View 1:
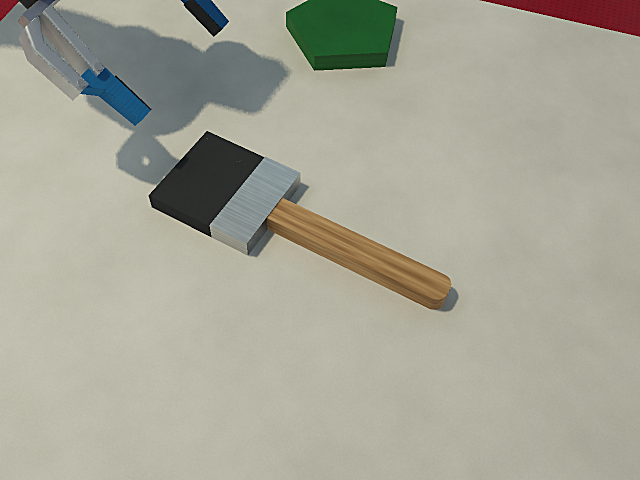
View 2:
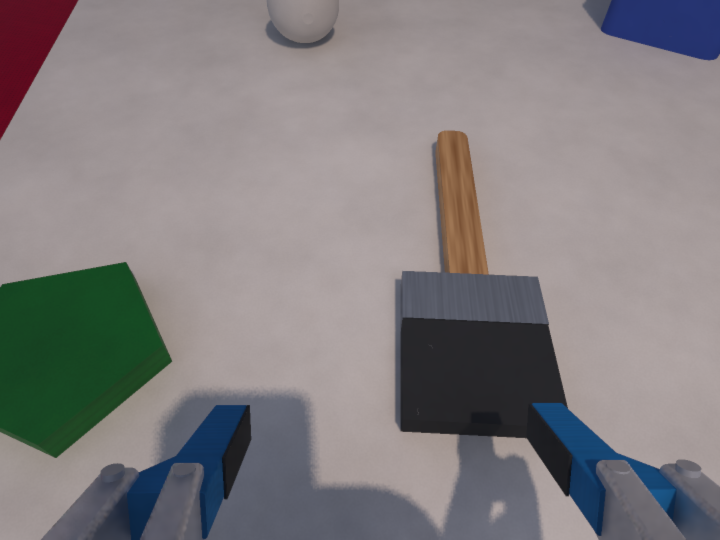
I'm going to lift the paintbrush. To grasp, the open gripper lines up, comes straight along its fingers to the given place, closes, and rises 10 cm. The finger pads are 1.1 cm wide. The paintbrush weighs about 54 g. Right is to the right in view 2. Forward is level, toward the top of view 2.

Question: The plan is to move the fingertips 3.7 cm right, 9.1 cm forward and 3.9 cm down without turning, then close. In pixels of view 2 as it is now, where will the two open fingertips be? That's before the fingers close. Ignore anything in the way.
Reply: [371, 267] and [540, 267]

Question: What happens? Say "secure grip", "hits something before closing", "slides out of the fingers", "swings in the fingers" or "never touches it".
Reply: secure grip

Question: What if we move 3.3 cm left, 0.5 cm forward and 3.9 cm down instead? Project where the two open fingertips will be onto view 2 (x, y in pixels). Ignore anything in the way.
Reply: [176, 452] and [401, 450]

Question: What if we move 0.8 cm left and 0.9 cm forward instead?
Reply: [227, 391] and [493, 390]
